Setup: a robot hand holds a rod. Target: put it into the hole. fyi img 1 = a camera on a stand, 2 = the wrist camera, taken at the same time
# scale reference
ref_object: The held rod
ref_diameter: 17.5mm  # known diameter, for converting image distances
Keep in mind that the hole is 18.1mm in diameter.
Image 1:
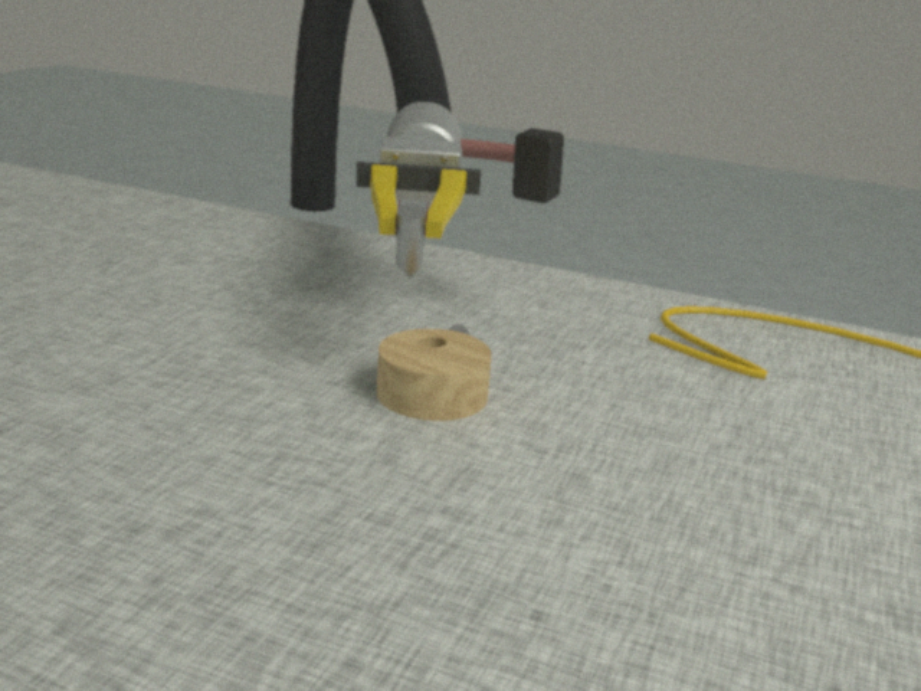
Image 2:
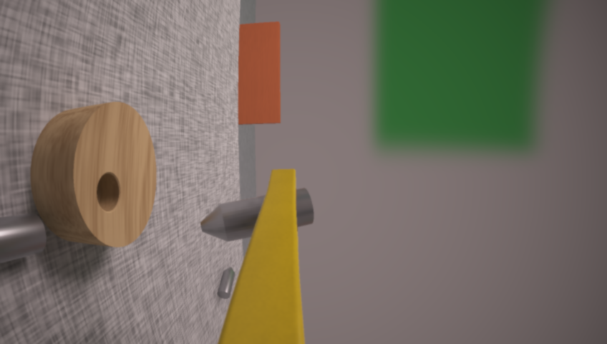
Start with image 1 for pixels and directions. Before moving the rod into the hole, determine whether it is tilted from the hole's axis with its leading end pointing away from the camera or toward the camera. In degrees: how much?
away, 20°
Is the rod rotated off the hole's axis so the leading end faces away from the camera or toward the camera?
away
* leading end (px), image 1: (409, 274)
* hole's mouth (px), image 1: (432, 341)
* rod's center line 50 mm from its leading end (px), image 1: (411, 211)
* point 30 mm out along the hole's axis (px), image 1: (435, 299)
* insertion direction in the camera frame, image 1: [-0.07, 0.92, 0.39]
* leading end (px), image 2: (201, 227)
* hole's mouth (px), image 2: (109, 192)
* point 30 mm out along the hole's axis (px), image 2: (161, 193)
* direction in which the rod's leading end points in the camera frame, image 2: [-0.95, 0.17, -0.25]
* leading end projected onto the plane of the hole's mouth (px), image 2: (120, 222)
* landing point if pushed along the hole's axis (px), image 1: (406, 339)
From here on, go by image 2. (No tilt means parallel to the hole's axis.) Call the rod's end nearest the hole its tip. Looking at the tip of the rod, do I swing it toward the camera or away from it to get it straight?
Away
